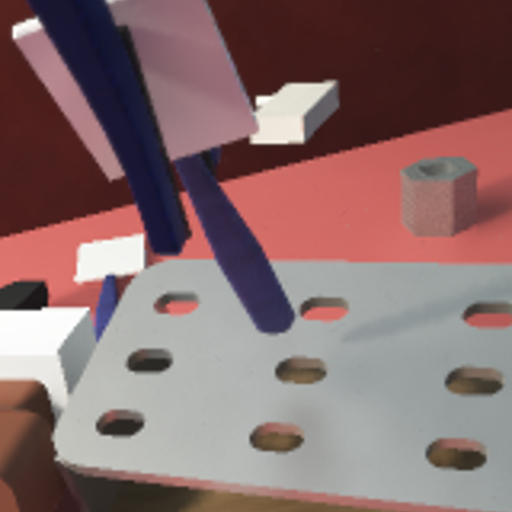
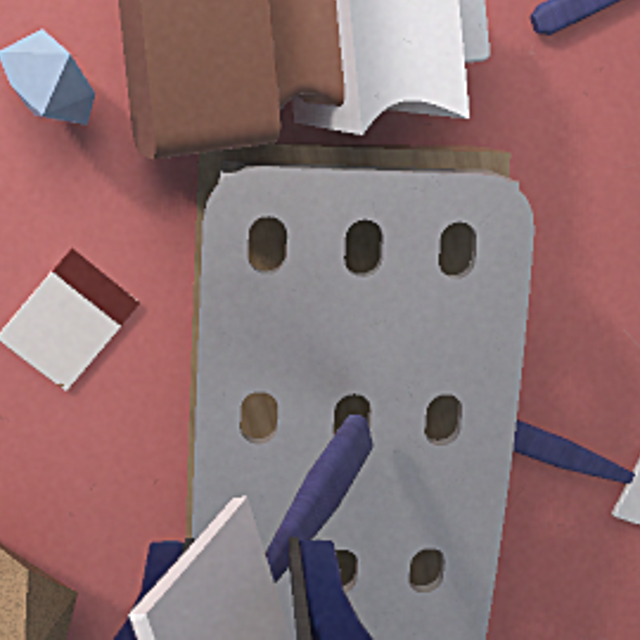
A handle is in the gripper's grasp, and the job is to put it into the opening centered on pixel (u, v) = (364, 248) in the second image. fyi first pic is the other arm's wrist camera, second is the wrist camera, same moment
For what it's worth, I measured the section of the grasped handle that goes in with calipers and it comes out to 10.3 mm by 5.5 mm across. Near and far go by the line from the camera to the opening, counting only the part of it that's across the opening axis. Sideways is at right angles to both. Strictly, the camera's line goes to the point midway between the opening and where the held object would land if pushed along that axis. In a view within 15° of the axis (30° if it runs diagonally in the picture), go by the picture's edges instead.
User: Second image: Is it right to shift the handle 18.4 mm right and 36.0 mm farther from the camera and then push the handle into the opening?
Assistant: No. That move goes the wrong way. Swing the handle's back end 18° right and 9° farther from the camera, pivoting on its leading end. Turn it 19° clockwise, as seen from its back end. Shift the handle 18.4 mm right and 36.0 mm closer to the camera. Then slide it straight in.
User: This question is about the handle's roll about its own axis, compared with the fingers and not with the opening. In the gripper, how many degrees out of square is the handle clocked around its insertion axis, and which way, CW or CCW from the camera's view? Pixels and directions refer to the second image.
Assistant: 16° CCW
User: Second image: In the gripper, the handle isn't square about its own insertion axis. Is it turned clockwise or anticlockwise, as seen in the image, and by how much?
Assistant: anticlockwise, 16°
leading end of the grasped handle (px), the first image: x=279, y=327
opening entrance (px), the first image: x=149, y=360
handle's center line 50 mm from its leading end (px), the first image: x=218, y=217
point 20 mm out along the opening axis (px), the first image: x=128, y=306
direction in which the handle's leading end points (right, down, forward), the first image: [0.35, 0.30, 0.89]
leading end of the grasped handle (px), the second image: x=362, y=428
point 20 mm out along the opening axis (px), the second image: x=375, y=265
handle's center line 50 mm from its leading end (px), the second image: x=303, y=520
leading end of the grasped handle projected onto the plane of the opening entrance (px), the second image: x=355, y=407
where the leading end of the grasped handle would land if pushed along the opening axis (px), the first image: x=289, y=368
